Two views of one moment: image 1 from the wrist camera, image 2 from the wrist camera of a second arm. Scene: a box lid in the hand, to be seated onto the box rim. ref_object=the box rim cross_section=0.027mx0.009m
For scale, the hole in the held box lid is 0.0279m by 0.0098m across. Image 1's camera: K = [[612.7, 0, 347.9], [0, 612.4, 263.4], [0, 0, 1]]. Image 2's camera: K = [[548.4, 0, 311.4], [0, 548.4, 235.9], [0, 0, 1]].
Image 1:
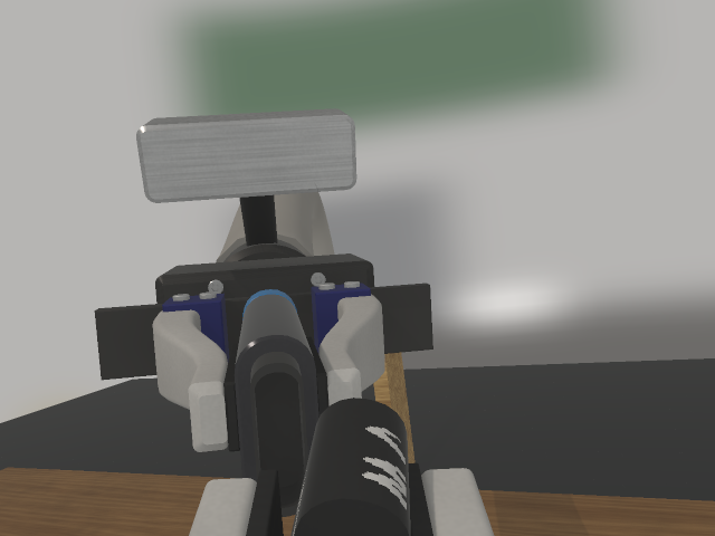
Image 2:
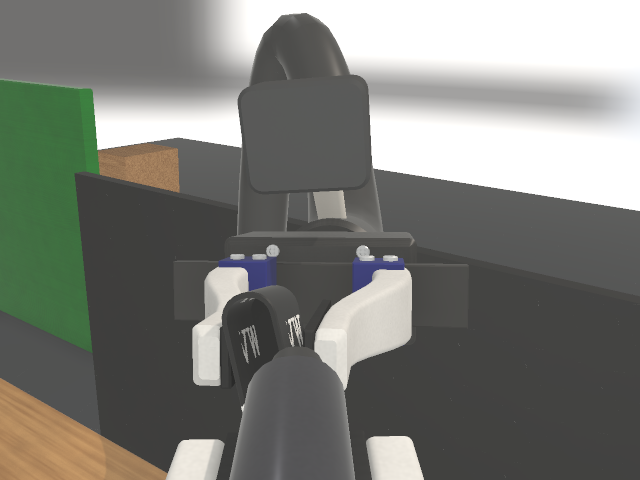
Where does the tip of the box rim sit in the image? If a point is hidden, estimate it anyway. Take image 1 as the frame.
(280, 440)
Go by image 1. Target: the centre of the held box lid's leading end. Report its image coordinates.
(346, 488)
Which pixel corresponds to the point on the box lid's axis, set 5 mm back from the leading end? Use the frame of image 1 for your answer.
(343, 515)
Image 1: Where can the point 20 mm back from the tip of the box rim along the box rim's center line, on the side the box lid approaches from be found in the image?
(285, 493)
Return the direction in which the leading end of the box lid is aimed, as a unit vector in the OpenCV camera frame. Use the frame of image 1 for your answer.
[0.07, -0.35, 0.93]
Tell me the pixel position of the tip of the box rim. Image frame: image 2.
(298, 417)
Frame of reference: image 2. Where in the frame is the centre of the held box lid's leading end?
(258, 364)
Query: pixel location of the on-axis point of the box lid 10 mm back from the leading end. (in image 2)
(272, 354)
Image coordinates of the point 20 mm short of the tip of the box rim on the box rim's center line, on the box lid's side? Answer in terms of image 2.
(299, 362)
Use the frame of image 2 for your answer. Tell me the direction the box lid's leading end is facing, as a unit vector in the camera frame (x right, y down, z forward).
[-0.22, -0.01, -0.98]
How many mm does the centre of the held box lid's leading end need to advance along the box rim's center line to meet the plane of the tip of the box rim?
20.3 mm
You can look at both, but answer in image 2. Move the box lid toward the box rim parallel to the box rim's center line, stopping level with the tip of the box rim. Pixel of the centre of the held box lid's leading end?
(248, 420)
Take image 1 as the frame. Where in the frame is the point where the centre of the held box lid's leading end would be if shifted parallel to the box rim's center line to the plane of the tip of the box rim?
(330, 436)
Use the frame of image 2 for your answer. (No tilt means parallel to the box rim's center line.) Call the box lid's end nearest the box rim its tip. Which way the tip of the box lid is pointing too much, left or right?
It points too much to the left.
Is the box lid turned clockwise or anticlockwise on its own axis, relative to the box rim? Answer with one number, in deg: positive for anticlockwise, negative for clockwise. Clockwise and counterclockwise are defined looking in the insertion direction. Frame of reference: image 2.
-15
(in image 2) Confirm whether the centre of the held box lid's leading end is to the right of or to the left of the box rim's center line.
Left
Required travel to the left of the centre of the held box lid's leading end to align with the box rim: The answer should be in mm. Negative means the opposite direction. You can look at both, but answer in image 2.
-8.4
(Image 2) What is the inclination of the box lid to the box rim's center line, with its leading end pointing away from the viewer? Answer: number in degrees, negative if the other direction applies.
-14
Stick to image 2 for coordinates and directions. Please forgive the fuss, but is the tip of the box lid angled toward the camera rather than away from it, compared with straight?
Yes
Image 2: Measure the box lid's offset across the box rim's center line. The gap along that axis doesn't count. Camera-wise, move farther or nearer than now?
Nearer
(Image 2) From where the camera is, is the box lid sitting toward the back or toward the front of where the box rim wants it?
back
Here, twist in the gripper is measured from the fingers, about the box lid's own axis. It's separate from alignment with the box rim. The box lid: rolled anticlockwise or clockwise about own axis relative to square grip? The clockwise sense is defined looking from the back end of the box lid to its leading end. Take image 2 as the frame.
Clockwise
